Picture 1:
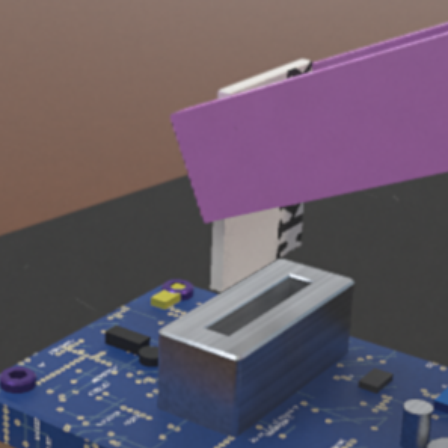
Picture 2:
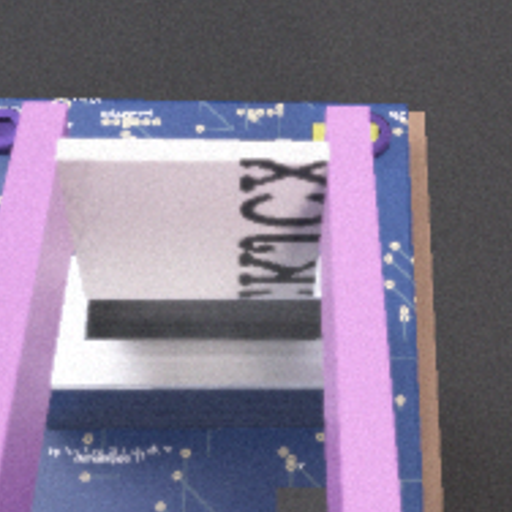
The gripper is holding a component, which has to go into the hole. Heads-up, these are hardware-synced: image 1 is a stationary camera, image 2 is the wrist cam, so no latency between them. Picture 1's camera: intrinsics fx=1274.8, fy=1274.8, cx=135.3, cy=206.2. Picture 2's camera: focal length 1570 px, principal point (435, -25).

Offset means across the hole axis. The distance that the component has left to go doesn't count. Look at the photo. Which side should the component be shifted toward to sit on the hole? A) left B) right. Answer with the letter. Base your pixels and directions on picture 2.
B
